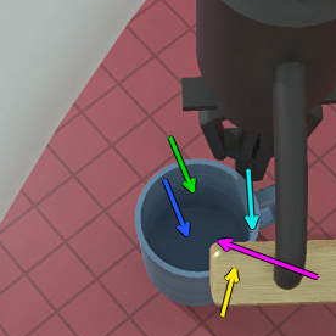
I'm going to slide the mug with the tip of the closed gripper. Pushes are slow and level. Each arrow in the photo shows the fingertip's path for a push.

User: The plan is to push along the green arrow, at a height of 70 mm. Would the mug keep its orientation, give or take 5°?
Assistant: Yes.
